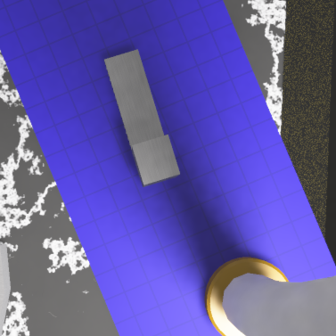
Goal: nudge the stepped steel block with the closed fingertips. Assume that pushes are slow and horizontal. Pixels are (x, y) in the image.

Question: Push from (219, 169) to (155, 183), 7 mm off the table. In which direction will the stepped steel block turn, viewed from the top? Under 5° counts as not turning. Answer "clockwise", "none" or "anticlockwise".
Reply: clockwise
